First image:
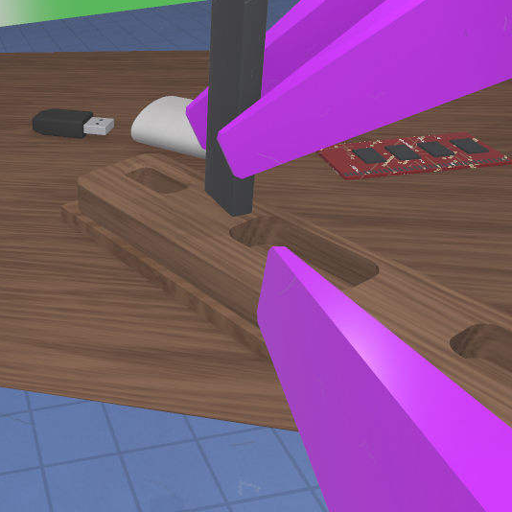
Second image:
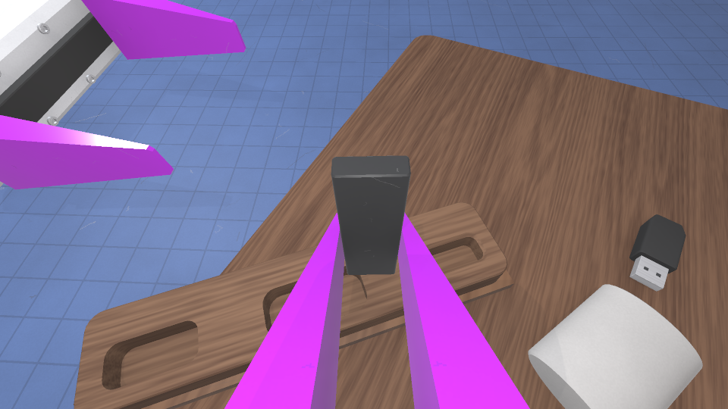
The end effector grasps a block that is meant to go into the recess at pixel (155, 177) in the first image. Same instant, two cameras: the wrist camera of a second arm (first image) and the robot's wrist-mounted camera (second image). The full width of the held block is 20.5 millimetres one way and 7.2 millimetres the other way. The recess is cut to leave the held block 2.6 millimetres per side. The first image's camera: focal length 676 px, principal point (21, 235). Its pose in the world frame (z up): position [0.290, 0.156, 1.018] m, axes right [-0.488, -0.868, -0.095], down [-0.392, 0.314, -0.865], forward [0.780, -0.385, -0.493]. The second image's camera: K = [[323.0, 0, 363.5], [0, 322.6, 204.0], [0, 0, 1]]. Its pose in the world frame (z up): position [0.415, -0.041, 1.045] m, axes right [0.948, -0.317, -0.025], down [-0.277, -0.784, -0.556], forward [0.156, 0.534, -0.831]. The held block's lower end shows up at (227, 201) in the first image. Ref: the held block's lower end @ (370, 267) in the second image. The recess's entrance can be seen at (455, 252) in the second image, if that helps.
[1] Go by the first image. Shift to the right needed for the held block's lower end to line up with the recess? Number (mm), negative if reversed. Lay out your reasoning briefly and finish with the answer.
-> Leading end at (227, 201), recess at (155, 177)
Gap along the axis ≈ 6.5 mm
Pushed straight in, it lands at (226, 219)
Its miss has a component of 71.3 px to the right
Scale that way ≈ 2.93 px/mm
Offset = 71.3 / 2.93 = 24.3 mm
So: -24.3
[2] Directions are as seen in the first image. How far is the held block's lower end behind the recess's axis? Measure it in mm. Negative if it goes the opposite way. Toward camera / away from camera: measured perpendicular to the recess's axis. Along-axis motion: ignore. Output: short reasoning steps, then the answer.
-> The first image: leading end at (227, 201), recess at (155, 177)
The second image: leading end at (370, 267), recess at (455, 252)
Let g be the gap along the axis, d the offset away from the first image's camera, and s the offset to the right in the first image
s ≈ 24.3 mm
In the first image it looks -8.3 mm out along the axis: 0.9 g + 0.43 d - 0.02 s = -8.3
In the second image it looks -28.6 mm across the axis (right is positive): 0.99 d + 0.13 s = -28.6
Solving: g = 6.6 mm, d = -32.1 mm
So: -32.1
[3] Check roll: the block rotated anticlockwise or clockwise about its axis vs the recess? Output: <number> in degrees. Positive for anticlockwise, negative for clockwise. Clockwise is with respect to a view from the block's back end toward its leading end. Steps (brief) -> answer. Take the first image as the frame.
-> Across its leading end, its midline runs from (218, 203) to (236, 200)
Matched to the recess, that would run from (219, 204) to (234, 199)
So it's rolled about 18° clockwise
So: -18
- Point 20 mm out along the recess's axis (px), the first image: (156, 126)
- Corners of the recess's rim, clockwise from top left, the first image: (121, 170), (147, 162), (192, 183), (165, 193)
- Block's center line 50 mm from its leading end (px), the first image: (236, 46)
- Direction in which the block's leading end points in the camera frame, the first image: [0.10, 0.87, 0.49]
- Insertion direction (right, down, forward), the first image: [0.09, 0.86, 0.49]
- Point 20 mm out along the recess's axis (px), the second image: (465, 231)
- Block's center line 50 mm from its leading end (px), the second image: (370, 201)
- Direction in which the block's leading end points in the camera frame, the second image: [0.02, 0.56, 0.83]
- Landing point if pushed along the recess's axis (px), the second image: (371, 272)
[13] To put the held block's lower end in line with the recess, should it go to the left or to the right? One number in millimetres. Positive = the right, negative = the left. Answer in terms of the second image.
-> 34.3
